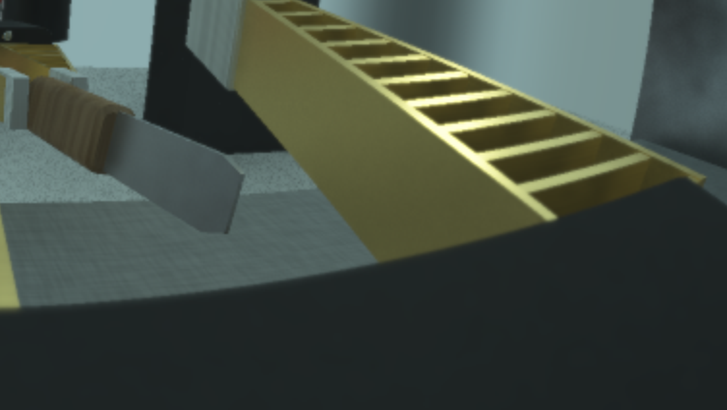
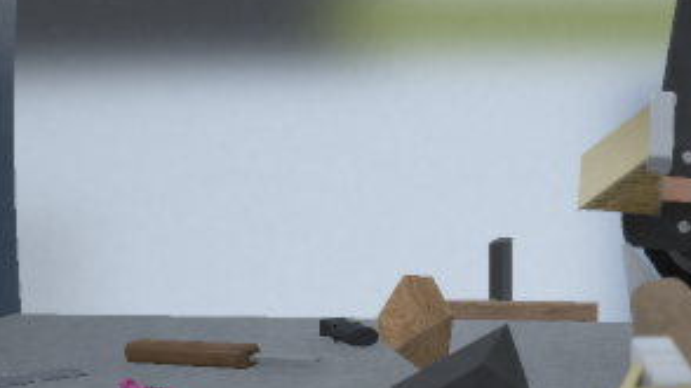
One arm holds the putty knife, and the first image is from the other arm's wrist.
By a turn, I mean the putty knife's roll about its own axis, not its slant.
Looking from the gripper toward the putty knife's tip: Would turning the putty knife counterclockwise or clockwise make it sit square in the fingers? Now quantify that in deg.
clockwise, 11°
